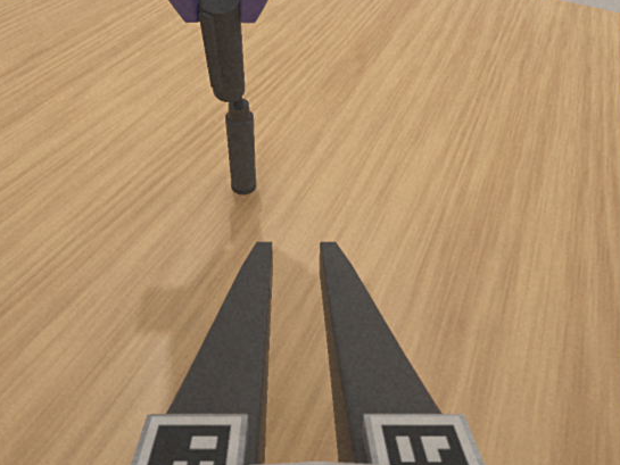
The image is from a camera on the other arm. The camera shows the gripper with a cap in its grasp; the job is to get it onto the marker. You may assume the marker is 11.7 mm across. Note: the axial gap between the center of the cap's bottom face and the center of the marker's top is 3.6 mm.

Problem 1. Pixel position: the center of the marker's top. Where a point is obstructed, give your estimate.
(238, 95)
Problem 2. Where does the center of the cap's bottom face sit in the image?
(229, 89)
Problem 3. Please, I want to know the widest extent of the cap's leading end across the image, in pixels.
33
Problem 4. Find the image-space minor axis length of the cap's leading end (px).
26
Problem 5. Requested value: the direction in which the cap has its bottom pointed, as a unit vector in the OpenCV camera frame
[-0.04, 0.49, 0.87]
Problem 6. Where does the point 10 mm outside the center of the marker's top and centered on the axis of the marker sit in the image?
(237, 78)
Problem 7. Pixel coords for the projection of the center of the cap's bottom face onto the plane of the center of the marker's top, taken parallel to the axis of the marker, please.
(229, 95)
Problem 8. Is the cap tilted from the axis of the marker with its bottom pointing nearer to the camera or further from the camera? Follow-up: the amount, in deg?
17 degrees further
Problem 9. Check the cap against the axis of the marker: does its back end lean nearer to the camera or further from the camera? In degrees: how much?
17 degrees nearer
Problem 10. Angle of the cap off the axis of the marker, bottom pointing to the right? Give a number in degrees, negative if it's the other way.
1
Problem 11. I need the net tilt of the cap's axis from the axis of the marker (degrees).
17
